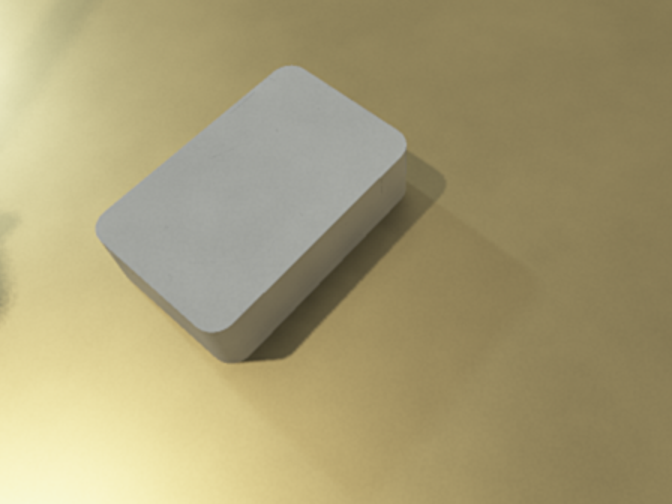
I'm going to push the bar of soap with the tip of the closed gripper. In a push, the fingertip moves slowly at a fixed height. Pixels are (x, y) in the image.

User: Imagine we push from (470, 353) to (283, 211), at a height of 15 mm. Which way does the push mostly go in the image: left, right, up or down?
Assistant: left

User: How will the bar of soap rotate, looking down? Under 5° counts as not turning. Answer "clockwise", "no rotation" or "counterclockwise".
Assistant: no rotation
